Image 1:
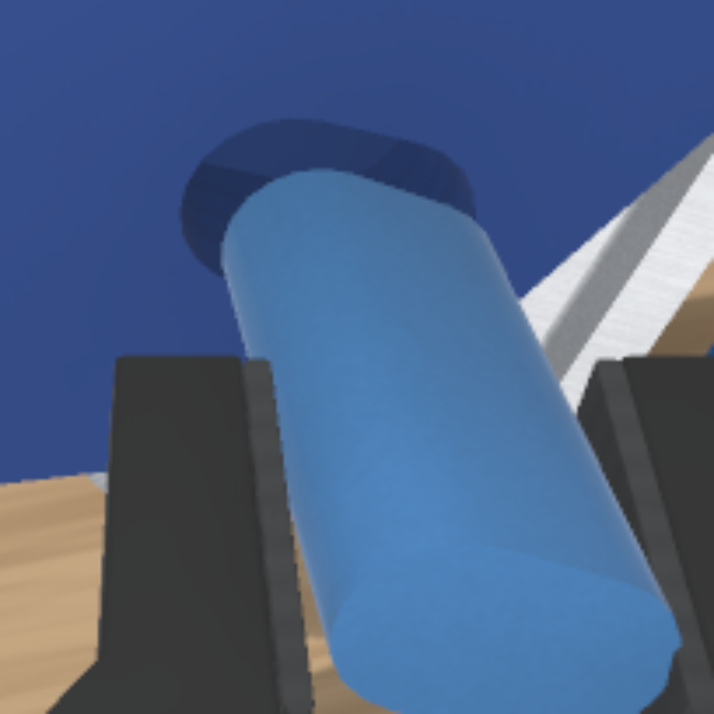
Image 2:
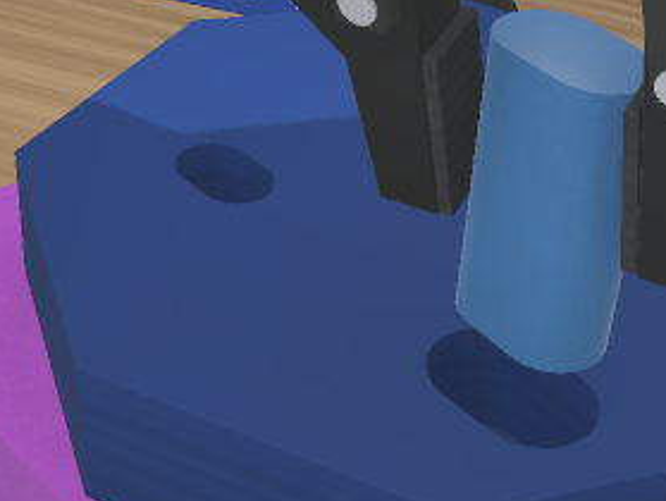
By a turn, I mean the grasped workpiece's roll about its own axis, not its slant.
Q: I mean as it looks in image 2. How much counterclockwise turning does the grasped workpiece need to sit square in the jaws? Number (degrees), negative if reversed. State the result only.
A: +23

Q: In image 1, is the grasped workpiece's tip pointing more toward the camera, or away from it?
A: Away

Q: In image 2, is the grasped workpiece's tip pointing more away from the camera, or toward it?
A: Away

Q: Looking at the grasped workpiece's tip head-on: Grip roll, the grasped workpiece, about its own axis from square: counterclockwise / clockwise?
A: Counterclockwise

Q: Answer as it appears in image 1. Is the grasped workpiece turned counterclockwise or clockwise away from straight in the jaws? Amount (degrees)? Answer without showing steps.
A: Clockwise, 23 degrees

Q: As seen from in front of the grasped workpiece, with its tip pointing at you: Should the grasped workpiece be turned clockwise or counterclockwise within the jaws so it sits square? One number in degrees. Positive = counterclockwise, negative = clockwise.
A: -23
